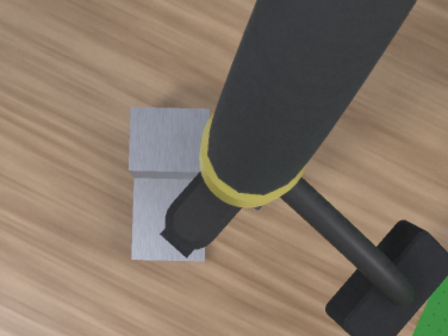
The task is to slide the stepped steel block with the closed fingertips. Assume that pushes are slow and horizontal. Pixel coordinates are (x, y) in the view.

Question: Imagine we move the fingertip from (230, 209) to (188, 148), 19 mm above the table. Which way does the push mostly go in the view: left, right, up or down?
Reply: up

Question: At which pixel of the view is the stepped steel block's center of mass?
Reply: (170, 162)

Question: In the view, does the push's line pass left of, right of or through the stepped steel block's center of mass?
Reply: Right of it

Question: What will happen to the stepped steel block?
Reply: It slides, and turns counterclockwise by about 40° (seen from above).
